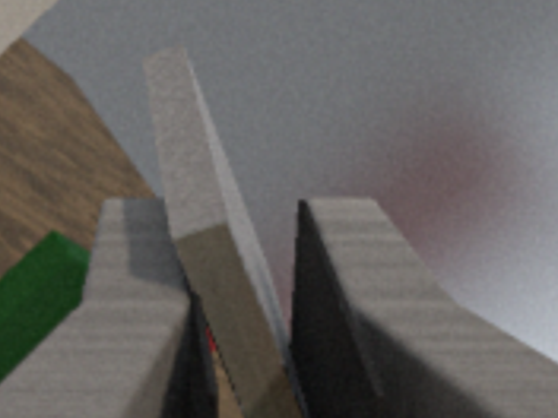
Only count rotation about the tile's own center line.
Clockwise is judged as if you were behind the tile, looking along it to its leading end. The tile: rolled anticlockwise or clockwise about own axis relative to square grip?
Anticlockwise

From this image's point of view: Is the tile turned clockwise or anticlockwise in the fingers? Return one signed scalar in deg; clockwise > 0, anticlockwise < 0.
-21

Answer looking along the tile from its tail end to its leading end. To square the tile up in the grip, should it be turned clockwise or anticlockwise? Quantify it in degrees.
Clockwise, 21°
